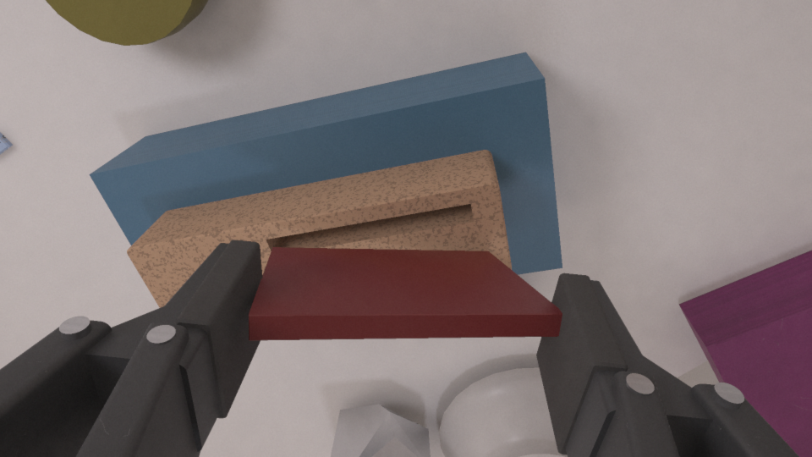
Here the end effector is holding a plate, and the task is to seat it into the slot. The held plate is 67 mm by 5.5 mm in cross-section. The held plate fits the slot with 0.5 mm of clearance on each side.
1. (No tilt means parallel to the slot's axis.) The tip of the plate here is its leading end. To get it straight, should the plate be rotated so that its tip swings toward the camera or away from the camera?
Toward the camera
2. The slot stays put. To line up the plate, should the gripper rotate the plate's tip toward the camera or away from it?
Rotate the tip 20° toward the camera.
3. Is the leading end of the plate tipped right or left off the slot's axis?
left
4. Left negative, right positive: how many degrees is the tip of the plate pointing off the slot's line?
-9°
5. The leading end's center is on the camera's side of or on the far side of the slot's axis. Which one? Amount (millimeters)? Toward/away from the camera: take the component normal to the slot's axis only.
far side, 2.7 mm
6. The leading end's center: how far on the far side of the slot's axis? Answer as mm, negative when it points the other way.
+2.7
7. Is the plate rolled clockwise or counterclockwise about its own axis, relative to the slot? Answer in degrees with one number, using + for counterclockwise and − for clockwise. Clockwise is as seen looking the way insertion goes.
-18
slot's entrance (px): [367, 230]
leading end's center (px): [384, 257]
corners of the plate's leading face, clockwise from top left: [272, 247], [488, 250], [486, 267], [272, 264]
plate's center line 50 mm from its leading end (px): [412, 322]
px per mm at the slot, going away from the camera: 2.6
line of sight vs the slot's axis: 32°
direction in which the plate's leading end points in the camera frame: [-0.16, -0.22, 0.96]
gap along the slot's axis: 9.0 mm
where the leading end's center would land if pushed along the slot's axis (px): [386, 242]
